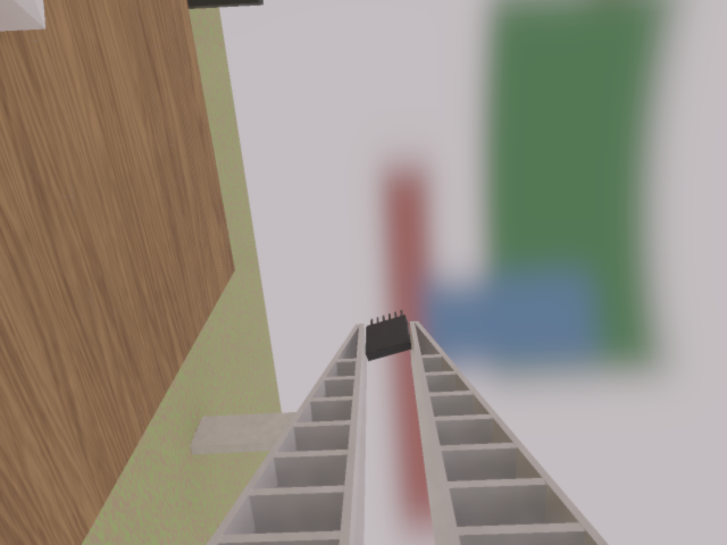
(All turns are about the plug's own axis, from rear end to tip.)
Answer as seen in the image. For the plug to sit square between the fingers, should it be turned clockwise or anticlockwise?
Clockwise
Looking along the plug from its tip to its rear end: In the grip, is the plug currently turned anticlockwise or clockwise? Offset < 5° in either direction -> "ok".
Clockwise
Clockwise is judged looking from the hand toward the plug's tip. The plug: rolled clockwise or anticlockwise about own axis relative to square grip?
Anticlockwise
